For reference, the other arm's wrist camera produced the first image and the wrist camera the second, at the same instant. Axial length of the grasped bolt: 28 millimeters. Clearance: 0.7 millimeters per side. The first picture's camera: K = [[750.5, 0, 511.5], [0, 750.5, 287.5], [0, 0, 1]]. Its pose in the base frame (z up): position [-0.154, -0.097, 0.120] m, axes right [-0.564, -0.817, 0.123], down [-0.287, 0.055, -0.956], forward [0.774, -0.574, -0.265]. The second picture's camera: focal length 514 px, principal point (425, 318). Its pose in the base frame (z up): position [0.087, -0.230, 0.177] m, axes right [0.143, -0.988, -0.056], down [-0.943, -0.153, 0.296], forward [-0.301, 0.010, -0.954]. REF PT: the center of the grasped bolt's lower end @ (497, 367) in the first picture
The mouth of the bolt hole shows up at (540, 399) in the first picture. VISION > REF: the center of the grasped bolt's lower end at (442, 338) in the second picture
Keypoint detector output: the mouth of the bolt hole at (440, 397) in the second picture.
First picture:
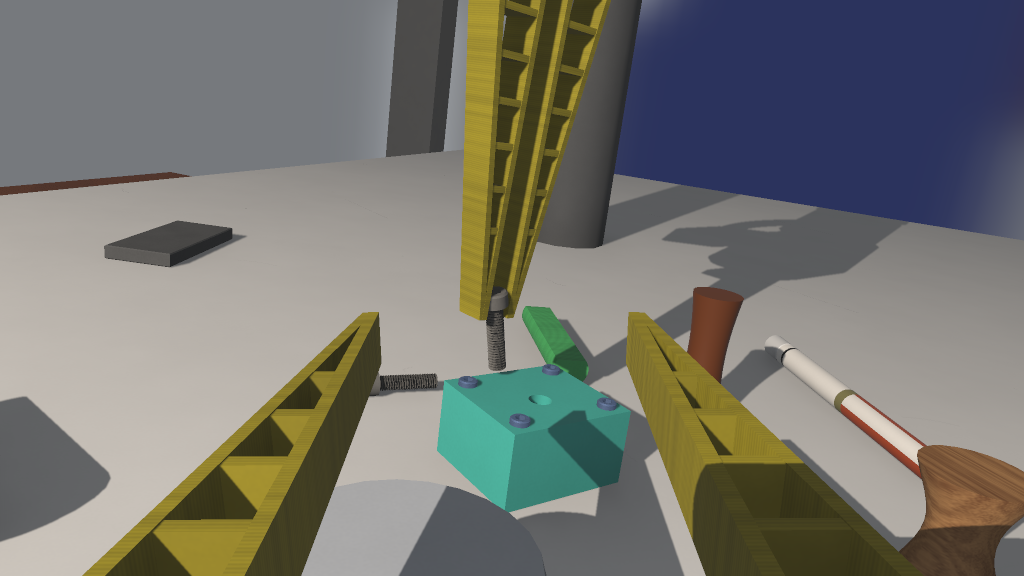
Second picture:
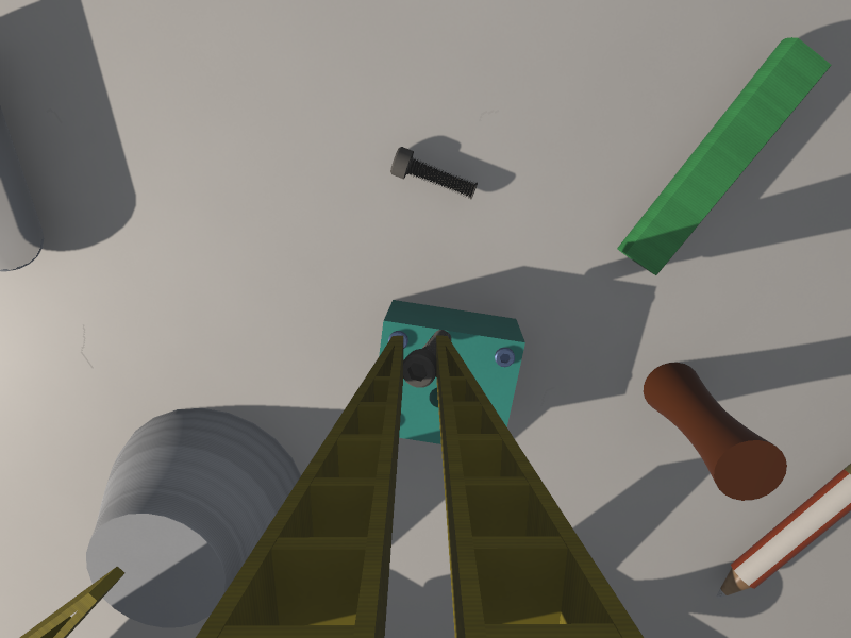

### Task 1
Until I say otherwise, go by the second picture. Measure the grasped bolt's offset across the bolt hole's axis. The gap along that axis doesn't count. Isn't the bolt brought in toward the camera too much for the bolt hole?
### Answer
Yes

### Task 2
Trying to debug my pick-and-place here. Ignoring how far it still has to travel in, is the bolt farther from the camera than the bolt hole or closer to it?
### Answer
Closer

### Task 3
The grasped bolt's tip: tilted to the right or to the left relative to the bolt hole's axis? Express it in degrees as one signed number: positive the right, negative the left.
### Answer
12

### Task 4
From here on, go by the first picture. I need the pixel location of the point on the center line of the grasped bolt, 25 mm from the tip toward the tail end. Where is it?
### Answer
(493, 298)

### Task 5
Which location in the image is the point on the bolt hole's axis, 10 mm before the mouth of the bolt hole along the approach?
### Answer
(544, 370)

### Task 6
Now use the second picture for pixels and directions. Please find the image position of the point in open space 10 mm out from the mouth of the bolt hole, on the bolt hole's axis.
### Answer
(439, 412)

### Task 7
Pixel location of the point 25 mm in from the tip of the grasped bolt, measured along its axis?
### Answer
(420, 368)

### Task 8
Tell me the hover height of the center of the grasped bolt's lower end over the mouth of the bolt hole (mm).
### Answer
2.9 mm

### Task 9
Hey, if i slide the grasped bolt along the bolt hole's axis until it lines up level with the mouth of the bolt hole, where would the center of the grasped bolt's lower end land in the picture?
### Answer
(442, 335)

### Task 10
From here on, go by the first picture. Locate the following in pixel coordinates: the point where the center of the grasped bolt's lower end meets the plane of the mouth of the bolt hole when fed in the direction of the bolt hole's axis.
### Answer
(496, 375)

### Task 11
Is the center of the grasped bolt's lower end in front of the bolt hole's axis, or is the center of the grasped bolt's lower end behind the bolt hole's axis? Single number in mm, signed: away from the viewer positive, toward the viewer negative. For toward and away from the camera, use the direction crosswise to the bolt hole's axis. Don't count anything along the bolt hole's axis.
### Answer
15.2

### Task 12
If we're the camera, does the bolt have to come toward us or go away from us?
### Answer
toward us
